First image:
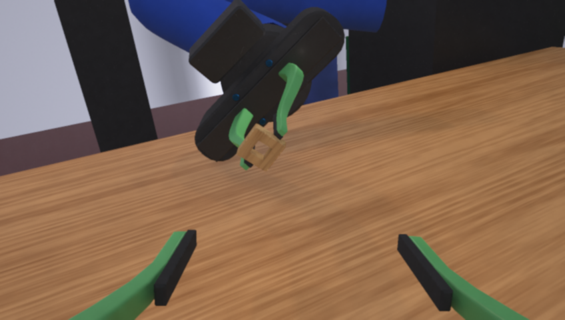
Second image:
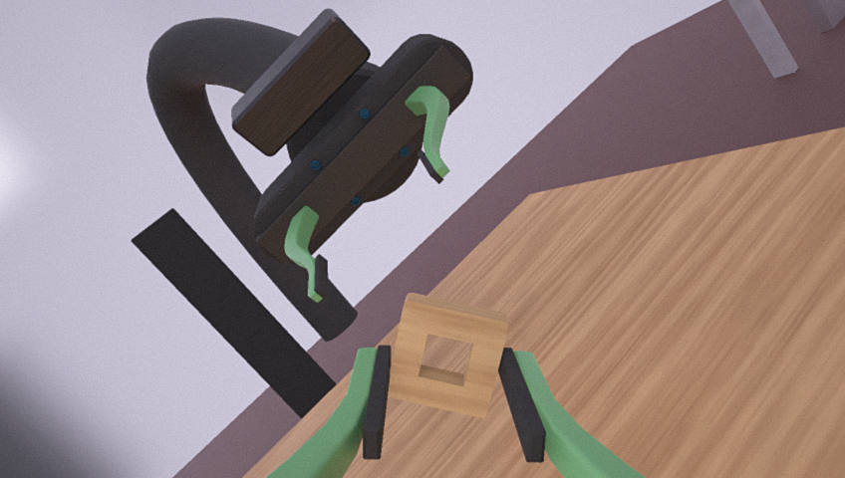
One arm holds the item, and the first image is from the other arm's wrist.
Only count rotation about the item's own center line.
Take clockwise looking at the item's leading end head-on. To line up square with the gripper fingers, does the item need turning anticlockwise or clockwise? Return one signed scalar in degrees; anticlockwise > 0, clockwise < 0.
-10

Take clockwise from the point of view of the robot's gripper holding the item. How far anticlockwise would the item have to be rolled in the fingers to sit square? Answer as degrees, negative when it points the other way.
+10

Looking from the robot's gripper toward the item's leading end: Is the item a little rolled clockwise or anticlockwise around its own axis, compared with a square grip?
clockwise

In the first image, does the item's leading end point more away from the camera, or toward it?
toward

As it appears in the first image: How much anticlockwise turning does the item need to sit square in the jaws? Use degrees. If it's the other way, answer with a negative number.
-10
